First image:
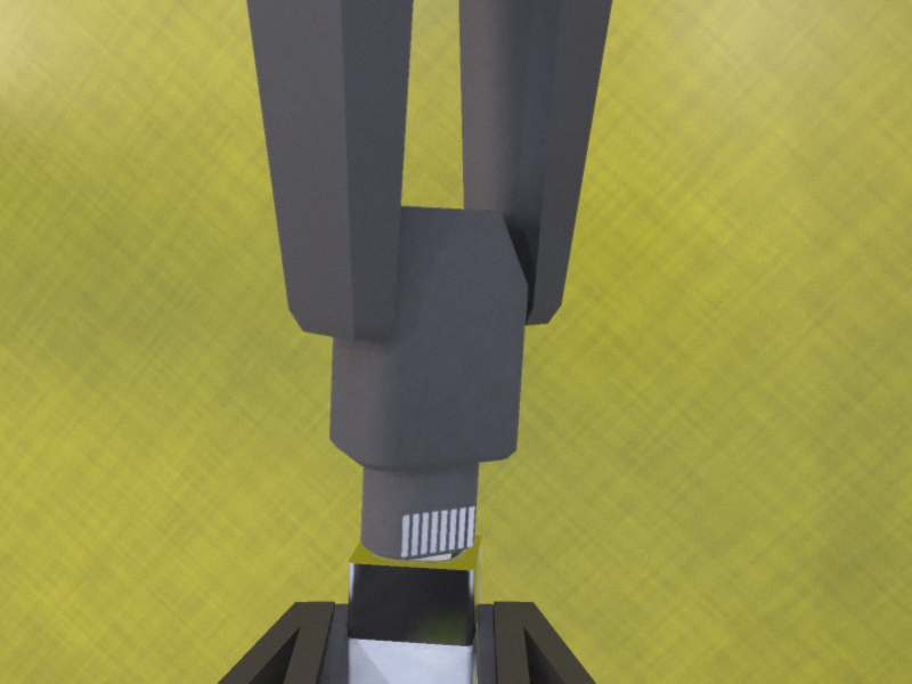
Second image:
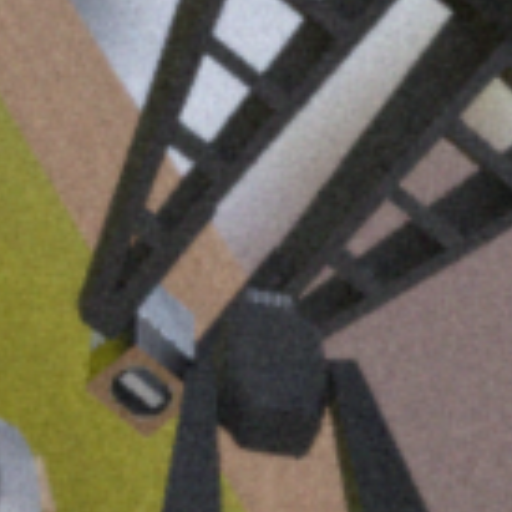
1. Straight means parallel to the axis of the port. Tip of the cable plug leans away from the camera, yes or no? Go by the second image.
Yes
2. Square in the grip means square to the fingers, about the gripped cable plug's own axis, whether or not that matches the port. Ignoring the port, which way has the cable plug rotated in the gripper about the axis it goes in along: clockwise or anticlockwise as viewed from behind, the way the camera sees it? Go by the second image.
clockwise
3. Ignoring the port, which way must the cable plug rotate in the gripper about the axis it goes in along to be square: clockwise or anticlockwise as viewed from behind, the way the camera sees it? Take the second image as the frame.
anticlockwise
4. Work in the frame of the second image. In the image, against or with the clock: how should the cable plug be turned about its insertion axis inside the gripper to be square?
against the clock
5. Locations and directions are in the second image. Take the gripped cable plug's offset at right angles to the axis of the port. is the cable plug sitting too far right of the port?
yes
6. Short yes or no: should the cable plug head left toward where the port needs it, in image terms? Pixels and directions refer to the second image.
Yes
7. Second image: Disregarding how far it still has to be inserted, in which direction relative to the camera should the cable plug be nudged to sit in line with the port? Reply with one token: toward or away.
away
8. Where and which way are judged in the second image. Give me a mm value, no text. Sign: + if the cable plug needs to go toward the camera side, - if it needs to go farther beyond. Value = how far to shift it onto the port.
-23
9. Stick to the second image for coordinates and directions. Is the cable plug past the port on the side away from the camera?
No
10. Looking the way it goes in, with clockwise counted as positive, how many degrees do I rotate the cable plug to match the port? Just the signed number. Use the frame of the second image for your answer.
+34
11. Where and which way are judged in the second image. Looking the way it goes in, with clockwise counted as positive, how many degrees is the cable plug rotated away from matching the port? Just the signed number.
-34
